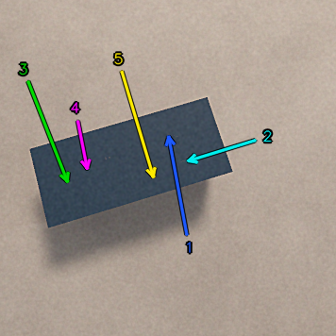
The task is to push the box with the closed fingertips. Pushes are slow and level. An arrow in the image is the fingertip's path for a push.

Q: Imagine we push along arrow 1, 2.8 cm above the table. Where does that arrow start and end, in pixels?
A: From (186, 234) to (168, 137)

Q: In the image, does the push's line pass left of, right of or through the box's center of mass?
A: Right of it

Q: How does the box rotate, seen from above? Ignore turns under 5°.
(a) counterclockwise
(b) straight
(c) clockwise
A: a
